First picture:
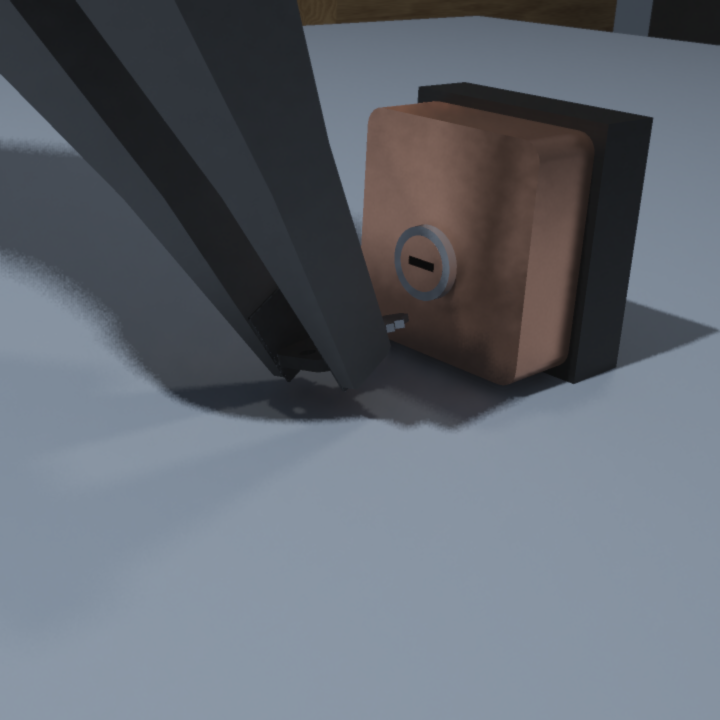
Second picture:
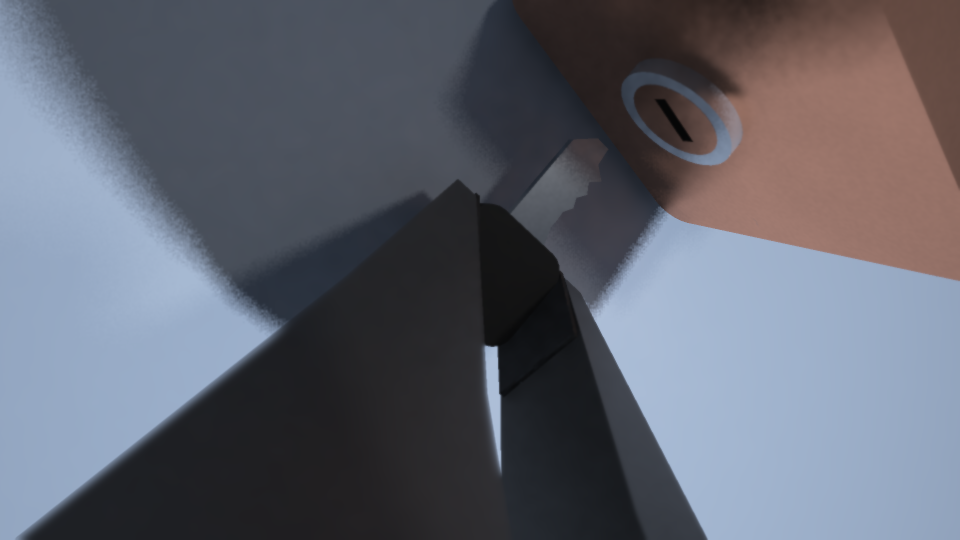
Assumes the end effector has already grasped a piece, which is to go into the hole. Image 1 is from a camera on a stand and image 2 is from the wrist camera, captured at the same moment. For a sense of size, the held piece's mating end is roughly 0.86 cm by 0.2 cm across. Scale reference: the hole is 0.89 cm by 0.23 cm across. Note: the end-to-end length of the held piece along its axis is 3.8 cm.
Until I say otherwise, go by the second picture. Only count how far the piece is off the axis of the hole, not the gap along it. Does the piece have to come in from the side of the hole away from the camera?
Yes

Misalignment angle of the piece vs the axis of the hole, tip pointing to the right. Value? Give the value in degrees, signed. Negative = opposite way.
1

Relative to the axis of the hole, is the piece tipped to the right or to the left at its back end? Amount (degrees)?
left, 1°

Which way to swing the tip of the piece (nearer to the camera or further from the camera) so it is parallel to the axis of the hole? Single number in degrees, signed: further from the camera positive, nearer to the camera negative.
5

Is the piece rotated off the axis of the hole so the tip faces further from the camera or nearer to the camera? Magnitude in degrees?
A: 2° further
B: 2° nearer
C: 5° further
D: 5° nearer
D

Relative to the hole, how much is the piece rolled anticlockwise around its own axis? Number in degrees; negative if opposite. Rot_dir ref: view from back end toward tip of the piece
12

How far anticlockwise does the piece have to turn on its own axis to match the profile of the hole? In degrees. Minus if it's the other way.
-12
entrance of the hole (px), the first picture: (421, 263)
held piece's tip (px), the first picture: (404, 317)
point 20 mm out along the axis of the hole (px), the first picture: (364, 277)
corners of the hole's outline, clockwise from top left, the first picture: (409, 255), (434, 263), (433, 272), (408, 263)
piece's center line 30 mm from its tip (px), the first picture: (320, 353)
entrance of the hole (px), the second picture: (674, 120)
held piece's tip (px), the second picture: (600, 143)
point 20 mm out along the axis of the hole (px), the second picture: (593, 220)
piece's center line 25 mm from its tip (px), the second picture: (502, 259)
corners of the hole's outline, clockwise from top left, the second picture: (654, 98), (665, 98), (693, 142), (682, 141)
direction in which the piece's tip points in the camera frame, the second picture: [0.64, -0.76, 0.07]
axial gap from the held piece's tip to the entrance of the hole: 5.3 mm
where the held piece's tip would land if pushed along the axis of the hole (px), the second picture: (619, 120)
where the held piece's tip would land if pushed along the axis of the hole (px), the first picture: (419, 312)

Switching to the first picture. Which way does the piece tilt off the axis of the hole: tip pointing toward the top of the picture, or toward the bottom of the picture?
up

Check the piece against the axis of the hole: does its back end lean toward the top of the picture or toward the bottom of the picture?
down
